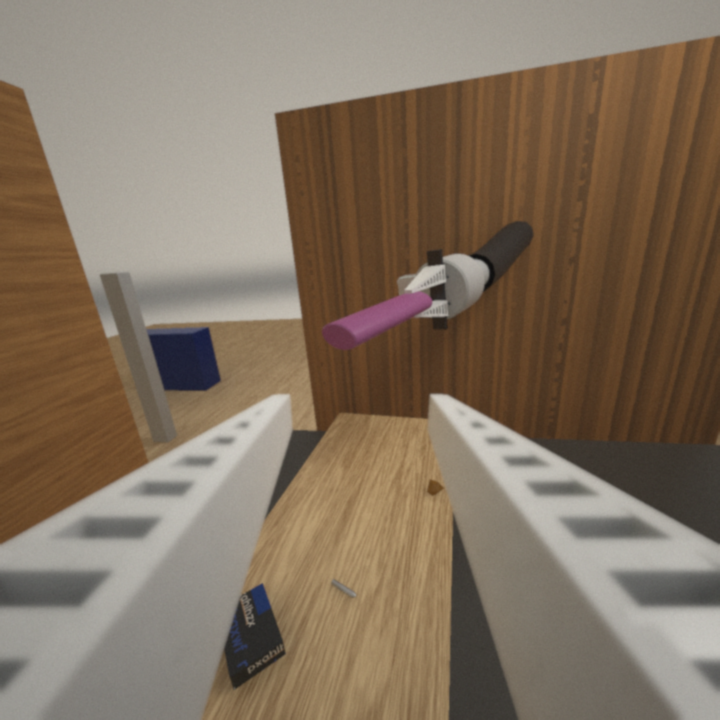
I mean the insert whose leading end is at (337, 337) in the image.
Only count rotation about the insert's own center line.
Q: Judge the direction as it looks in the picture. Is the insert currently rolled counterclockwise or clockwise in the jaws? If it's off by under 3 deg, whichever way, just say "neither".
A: clockwise

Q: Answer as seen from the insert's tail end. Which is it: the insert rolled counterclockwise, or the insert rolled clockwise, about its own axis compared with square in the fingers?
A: counterclockwise

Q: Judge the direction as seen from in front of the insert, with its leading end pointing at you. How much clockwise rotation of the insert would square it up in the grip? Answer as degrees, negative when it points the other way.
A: -9.9
